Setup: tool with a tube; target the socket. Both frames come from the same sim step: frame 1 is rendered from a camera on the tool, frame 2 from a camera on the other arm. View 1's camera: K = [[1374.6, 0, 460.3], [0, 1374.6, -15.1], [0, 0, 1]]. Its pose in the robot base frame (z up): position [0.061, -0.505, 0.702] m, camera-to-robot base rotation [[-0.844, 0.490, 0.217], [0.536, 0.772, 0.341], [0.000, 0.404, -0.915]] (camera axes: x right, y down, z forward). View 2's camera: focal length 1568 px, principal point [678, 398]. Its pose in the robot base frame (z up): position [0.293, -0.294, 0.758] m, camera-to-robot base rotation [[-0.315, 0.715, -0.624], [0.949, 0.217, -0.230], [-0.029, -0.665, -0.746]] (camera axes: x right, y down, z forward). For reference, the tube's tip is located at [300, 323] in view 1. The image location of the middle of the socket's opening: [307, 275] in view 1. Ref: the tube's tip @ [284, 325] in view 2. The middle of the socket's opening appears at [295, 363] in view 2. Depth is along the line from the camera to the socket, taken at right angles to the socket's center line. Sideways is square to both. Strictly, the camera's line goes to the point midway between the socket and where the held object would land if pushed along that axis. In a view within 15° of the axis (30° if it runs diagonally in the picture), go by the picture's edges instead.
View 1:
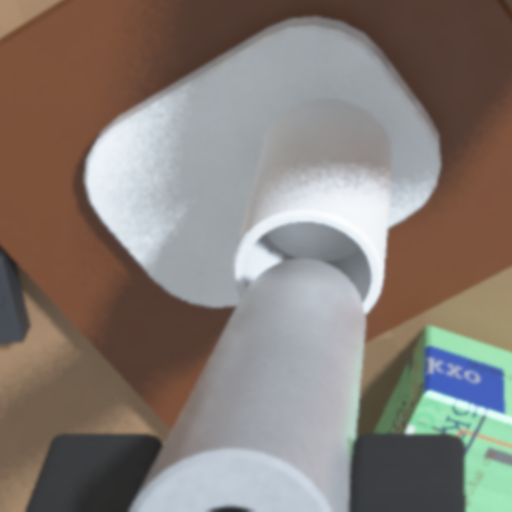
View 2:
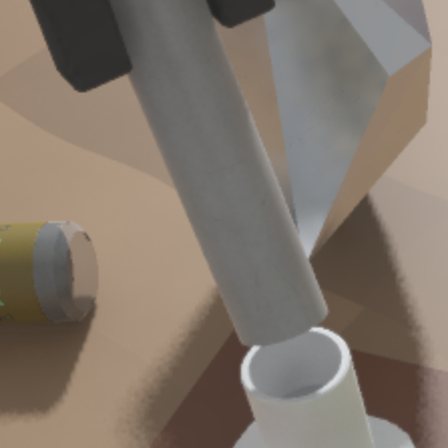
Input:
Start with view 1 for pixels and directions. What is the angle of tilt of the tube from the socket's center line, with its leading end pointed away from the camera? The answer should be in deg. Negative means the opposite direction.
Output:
25
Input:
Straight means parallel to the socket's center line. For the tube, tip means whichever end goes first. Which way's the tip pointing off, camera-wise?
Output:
Away from the camera.
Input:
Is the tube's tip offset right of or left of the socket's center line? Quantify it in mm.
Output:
right, 0.2 mm
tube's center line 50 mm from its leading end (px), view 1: [261, 456]
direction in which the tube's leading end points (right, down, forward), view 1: [-0.05, 0.01, 1.00]
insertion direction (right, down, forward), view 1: [0.00, -0.40, 0.91]
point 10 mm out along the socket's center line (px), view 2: [283, 324]
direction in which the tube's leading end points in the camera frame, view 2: [0.25, 0.86, 0.44]
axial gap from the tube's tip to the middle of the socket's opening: 9.8 mm
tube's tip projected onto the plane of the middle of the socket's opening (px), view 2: [296, 363]
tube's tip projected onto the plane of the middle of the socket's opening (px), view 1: [308, 275]
